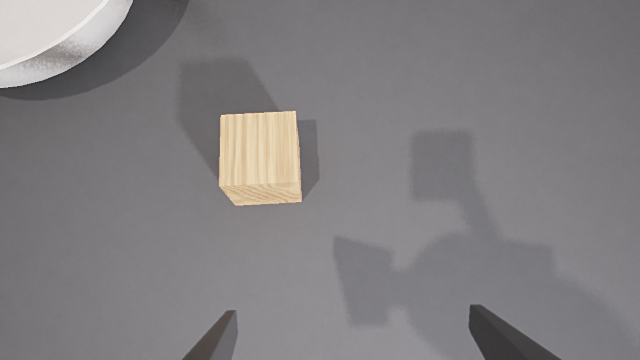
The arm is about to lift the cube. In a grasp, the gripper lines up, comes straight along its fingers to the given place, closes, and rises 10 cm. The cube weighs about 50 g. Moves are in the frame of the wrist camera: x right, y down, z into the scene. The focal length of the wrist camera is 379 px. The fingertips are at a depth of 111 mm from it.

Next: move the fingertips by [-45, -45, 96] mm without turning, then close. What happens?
The fingers miss it, and close on air.

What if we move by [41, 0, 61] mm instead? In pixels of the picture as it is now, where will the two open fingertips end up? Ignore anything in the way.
[358, 271] and [507, 267]

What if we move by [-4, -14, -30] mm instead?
[186, 307] and [502, 300]
